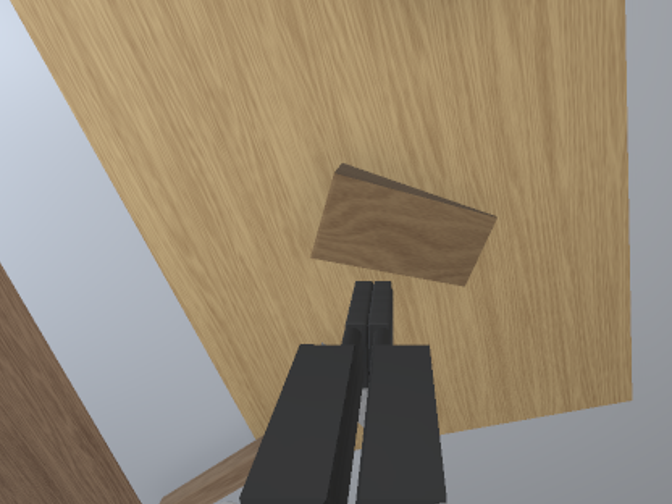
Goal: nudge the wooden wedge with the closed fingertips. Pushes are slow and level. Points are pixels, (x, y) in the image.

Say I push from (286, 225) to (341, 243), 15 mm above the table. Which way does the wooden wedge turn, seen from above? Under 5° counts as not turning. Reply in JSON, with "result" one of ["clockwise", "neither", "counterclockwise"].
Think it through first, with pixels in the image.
In the image, it goes mostly right.
The center of mass is at (385, 226).
The push's line passes below the center of mass.
Pushing right, below the center of mass, turns it counterclockwise.
Answer: {"result": "counterclockwise"}
